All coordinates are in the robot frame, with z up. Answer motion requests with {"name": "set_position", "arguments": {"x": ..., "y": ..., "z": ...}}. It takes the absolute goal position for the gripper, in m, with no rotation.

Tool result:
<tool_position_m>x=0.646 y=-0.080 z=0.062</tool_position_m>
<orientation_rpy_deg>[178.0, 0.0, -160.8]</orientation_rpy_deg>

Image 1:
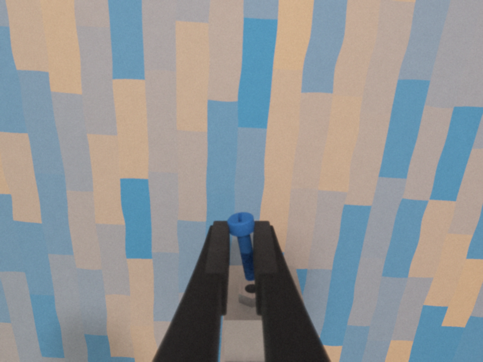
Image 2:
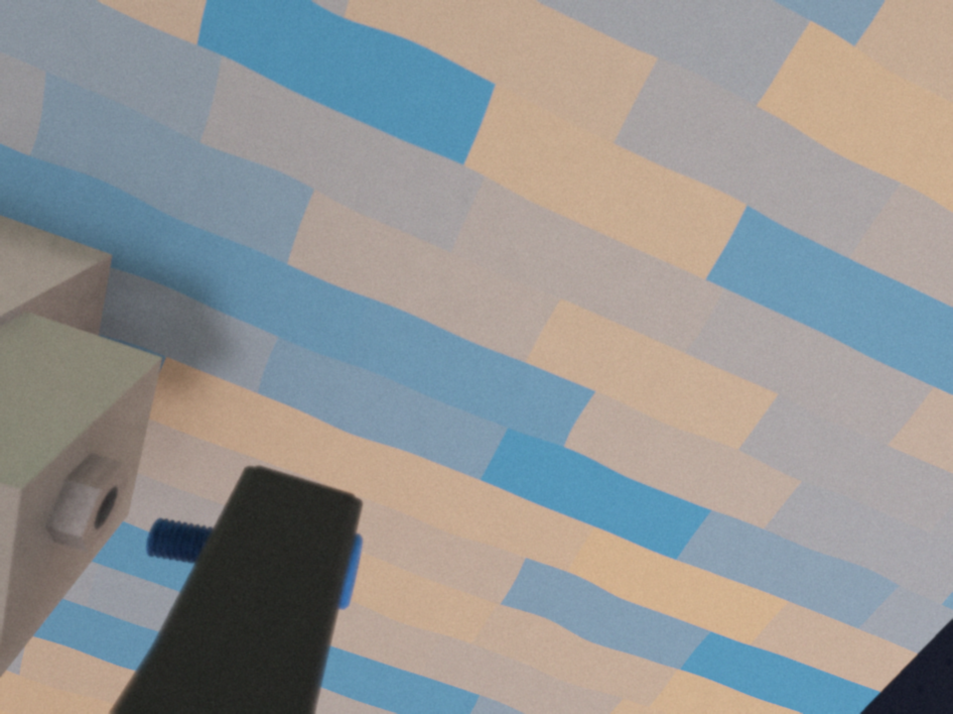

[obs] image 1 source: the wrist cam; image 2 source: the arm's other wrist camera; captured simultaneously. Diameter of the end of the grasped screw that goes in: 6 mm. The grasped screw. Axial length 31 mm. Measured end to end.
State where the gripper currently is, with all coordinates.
x=0.646 y=-0.080 z=0.062

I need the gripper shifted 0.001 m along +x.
{"name": "set_position", "arguments": {"x": 0.647, "y": -0.080, "z": 0.062}}
